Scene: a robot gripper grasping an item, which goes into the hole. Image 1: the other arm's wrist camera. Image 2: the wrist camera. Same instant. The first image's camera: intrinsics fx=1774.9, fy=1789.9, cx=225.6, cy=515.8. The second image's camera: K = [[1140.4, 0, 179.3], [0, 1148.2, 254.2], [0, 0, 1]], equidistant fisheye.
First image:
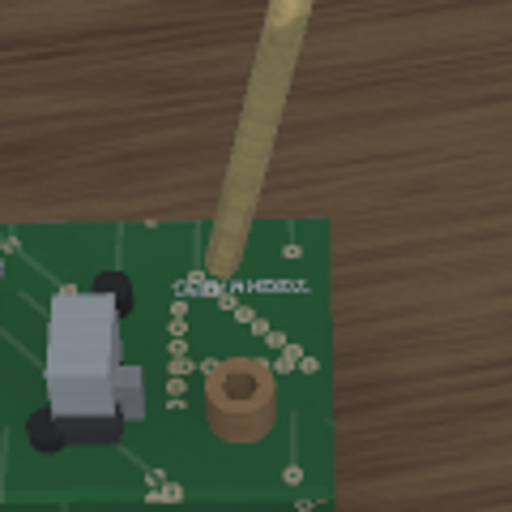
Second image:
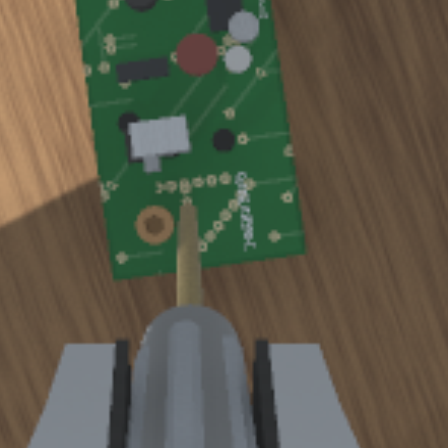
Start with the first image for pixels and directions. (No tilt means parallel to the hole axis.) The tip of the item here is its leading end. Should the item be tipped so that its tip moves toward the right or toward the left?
Its tip should move toward the right.

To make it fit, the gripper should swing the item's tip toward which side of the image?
Right

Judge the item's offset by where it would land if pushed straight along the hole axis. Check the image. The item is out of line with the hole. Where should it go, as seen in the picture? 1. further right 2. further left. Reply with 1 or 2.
1

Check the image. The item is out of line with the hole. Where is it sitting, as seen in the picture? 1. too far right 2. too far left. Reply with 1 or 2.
2

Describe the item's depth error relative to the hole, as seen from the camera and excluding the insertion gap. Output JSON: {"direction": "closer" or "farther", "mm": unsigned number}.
{"direction": "farther", "mm": 6.5}
